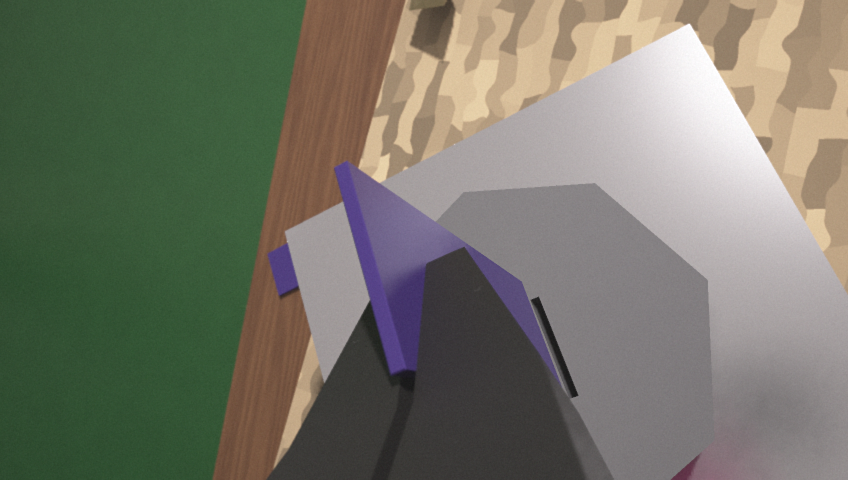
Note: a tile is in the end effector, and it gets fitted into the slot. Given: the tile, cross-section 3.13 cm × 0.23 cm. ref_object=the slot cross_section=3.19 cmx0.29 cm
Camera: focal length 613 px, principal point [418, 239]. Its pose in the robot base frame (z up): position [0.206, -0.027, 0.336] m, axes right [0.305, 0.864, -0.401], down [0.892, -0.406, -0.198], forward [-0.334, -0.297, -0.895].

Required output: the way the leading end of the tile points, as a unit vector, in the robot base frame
[0.06, 0.00, -1.00]
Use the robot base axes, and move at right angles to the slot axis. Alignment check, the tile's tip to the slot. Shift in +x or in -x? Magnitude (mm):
+x, 1 mm
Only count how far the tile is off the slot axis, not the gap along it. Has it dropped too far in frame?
No
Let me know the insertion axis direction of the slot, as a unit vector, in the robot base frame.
[0.00, 0.00, -1.00]
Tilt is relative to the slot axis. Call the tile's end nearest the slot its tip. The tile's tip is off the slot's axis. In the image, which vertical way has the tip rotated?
Down
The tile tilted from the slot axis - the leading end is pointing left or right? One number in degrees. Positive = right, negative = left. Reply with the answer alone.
1.1
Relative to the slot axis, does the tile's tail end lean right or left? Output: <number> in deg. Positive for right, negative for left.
-1.1
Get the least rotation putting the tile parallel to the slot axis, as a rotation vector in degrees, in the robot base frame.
[0, 3, 0]
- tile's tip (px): [538, 336]
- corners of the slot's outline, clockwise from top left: [530, 299], [538, 296], [578, 395], [569, 399]
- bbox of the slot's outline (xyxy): [530, 296, 578, 399]
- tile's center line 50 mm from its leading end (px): [475, 308]
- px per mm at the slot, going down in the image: 3.3
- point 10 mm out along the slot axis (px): [546, 344]
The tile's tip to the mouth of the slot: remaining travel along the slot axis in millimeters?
Unclear when looking along the axis: probably 20 to 40 mm. A look from the side would help.
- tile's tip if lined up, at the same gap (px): [533, 342]
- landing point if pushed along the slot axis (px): [557, 341]
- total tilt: 3.2°
